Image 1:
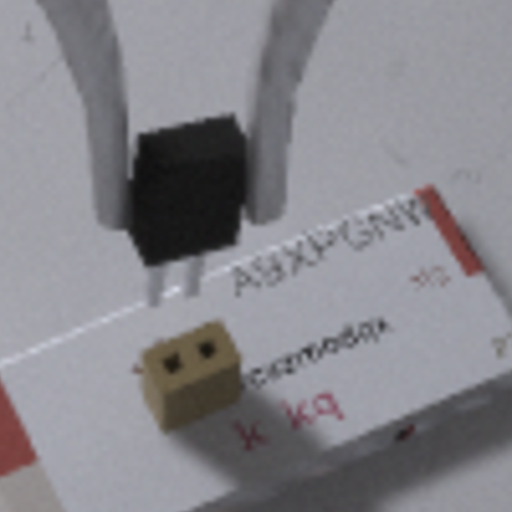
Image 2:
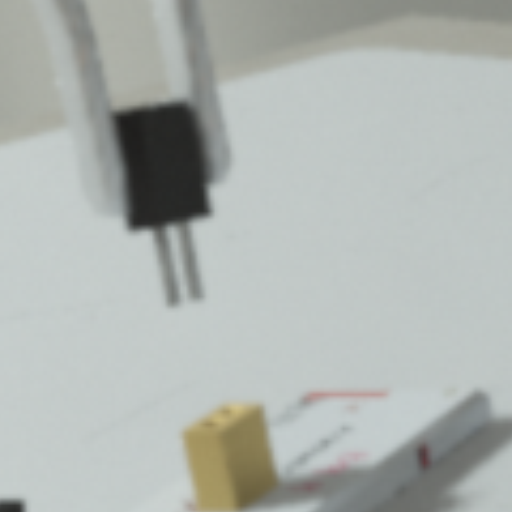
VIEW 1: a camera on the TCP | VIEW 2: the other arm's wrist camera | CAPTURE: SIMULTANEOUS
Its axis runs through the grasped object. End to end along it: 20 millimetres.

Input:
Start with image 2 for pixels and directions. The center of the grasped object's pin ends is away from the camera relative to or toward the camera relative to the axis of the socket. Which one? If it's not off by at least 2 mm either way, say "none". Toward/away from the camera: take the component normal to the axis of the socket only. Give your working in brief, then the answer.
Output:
Image 2: lower end at (186, 303), socket at (221, 417)
Image 1: lower end at (171, 297), socket at (191, 356)
Let g be the gap along the axis, d the offset away from image 2's camera, and s the offset to the right in image 2
s ≈ -1.1 mm
In image 2 it looks 11.8 mm out along the axis: 0.96 g + 0.28 d = 11.8
In image 1 it looks 5.1 mm out along the axis: 0.45 g + 0.79 d - 0.42 s = 5.1
Solving: g = 12.7 mm, d = -1.4 mm
So: none
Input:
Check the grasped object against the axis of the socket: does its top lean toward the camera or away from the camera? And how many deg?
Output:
away, 11°
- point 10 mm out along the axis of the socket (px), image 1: (190, 305)
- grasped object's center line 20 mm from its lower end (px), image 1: (196, 141)
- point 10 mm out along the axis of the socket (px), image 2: (201, 323)
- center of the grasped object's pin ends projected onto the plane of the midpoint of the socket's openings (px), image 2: (211, 423)
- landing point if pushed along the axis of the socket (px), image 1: (172, 363)
